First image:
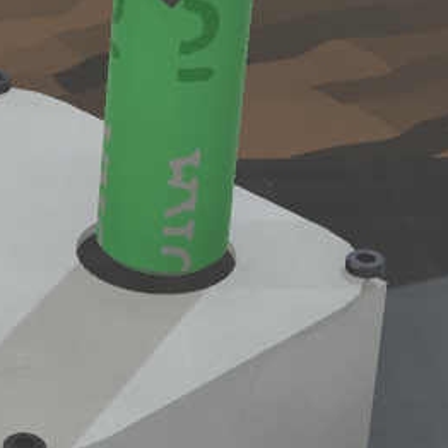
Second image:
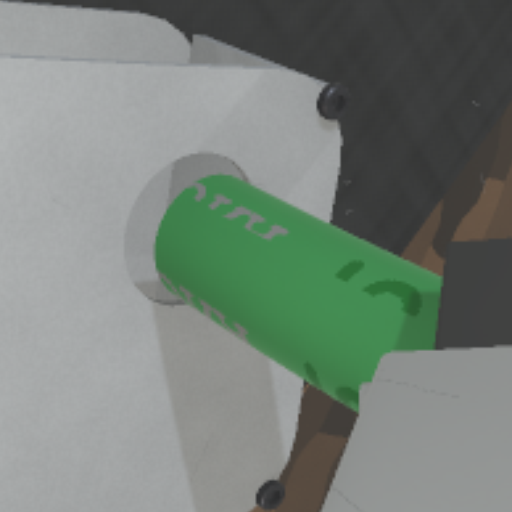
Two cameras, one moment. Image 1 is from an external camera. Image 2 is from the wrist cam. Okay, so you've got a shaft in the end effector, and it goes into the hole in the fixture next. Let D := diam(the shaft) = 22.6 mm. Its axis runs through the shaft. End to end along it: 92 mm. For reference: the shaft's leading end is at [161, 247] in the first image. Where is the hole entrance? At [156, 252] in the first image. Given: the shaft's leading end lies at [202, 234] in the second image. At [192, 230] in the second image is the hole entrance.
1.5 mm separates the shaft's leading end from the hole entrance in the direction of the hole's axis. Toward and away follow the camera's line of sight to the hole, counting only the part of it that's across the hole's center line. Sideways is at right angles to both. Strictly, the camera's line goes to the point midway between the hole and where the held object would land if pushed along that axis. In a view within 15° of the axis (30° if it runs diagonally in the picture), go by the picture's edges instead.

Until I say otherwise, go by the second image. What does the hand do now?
It's lined up and straight, so guide it straight in.
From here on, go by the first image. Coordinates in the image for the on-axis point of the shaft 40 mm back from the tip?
[179, 38]
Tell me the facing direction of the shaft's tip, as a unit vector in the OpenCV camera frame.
[-0.02, 0.86, 0.50]
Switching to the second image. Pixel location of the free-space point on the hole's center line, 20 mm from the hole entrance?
[267, 276]
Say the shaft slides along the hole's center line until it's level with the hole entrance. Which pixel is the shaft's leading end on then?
[197, 231]
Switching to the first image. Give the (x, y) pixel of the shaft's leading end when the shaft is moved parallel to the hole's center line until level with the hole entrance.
[160, 255]
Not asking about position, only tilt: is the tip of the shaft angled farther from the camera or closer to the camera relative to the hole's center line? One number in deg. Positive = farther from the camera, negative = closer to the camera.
0
